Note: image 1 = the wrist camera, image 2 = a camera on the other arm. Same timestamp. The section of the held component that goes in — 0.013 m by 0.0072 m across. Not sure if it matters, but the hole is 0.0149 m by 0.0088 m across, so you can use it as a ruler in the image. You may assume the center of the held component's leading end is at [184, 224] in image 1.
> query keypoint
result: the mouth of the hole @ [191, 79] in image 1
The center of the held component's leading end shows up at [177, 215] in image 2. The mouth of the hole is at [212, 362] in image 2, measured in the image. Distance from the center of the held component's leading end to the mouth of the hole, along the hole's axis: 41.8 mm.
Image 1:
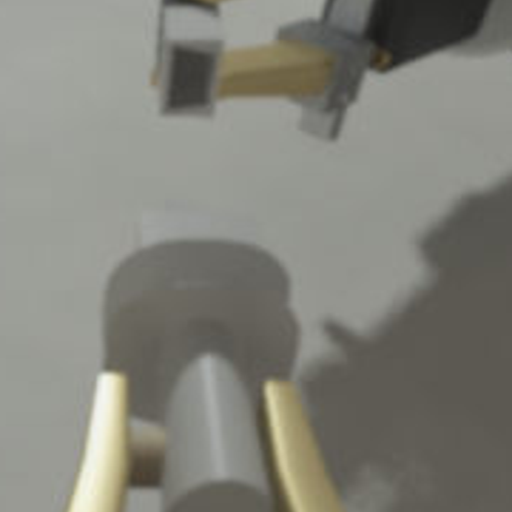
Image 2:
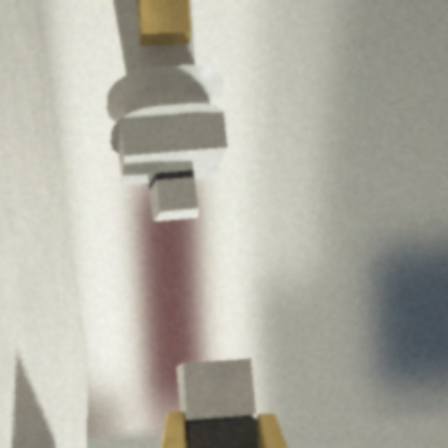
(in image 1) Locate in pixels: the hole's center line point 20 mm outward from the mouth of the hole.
[197, 132]

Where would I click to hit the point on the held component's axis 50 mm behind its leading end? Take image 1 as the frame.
[208, 449]

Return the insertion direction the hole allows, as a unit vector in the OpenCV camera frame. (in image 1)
[0.06, -0.68, 0.73]

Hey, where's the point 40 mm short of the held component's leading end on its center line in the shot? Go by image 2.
[161, 74]

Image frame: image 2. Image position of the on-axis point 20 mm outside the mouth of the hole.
[206, 288]

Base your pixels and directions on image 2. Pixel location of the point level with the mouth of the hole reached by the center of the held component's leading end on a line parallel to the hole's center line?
[190, 365]

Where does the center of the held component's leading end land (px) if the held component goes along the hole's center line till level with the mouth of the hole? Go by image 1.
[173, 102]

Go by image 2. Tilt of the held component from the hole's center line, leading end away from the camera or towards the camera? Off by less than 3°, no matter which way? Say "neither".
neither

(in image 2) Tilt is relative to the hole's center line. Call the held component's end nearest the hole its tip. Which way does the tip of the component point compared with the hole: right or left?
Right

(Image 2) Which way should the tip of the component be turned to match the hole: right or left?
Left

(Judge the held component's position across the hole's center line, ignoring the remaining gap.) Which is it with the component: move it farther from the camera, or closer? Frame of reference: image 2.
Move it closer to the camera, 2.0 mm.

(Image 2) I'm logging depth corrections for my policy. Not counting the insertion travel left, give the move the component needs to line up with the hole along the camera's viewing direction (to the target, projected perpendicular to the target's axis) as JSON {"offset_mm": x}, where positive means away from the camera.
{"offset_mm": -2.0}

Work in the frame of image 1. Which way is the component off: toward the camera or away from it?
Away from the camera, 4.9 mm.

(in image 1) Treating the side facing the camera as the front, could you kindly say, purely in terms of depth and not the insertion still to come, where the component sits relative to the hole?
Behind it
